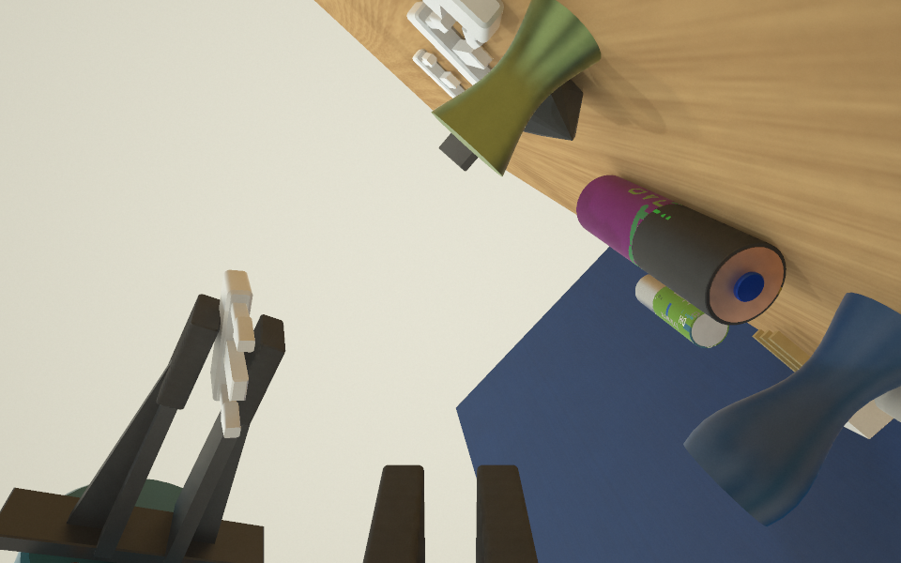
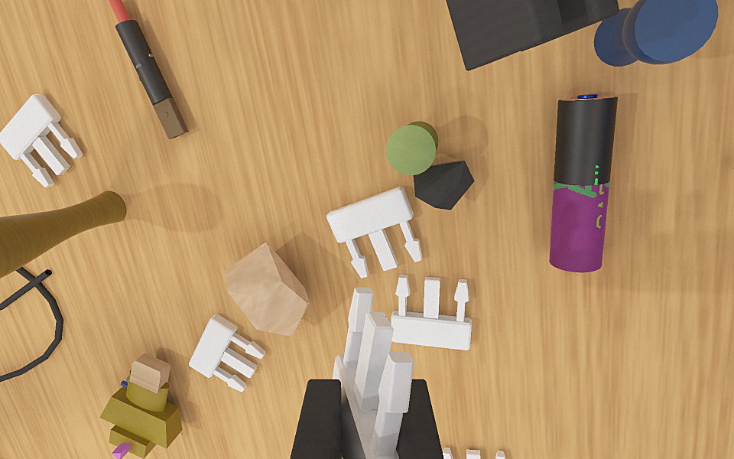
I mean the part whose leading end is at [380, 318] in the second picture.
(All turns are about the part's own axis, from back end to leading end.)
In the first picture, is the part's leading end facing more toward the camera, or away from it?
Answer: Toward
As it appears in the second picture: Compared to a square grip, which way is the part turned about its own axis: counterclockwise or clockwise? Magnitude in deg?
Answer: 14° counterclockwise
